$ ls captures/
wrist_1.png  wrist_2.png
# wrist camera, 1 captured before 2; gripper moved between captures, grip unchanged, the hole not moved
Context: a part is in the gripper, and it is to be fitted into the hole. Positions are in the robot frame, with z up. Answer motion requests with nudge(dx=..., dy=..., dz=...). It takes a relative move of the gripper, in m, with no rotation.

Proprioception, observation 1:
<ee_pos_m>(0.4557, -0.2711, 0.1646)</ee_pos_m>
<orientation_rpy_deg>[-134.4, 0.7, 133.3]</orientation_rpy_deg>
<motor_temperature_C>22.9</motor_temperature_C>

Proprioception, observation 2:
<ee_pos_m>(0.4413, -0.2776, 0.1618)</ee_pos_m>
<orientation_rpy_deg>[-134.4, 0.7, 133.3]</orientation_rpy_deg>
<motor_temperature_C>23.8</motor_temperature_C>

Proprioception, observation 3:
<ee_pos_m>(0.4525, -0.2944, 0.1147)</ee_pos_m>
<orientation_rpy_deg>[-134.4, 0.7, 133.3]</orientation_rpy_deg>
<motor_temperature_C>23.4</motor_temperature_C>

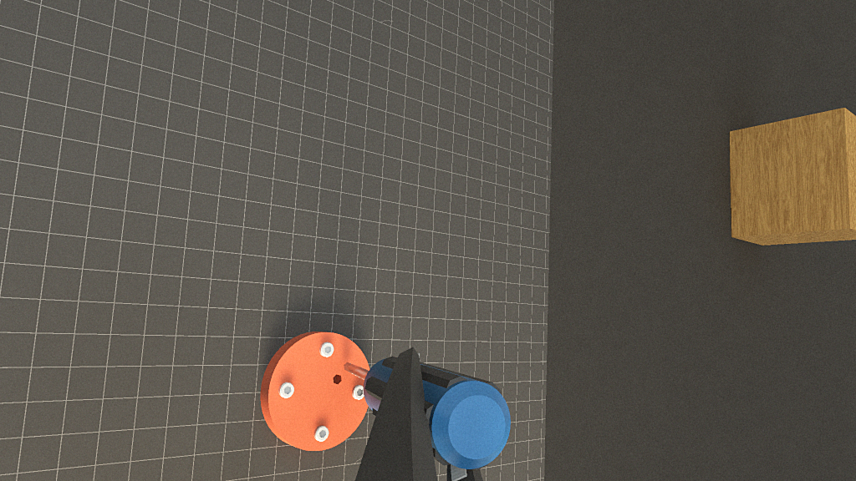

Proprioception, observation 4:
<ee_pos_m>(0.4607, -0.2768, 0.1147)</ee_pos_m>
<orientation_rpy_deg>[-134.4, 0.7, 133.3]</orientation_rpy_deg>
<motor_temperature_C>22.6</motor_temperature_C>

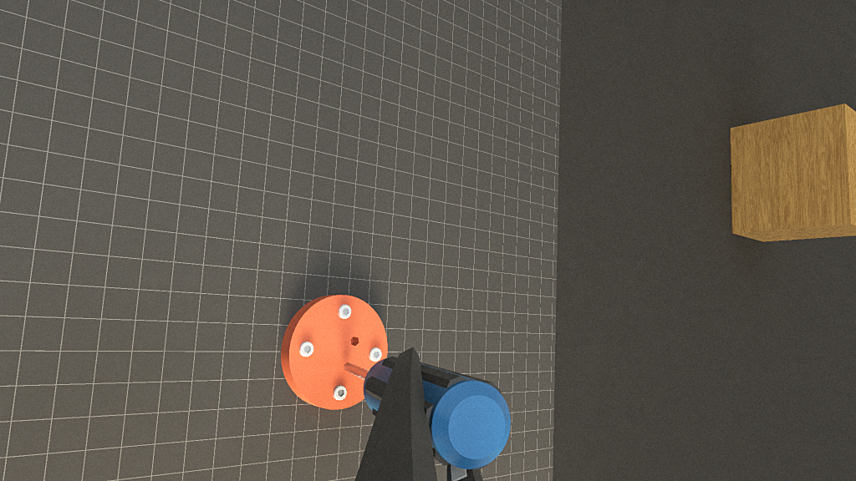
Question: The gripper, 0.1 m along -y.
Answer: nudge(dx=0.0000, dy=-0.1000, dz=0.0000)
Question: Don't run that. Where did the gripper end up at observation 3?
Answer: (0.4525, -0.2944, 0.1147)
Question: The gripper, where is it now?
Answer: (0.4607, -0.2768, 0.1147)
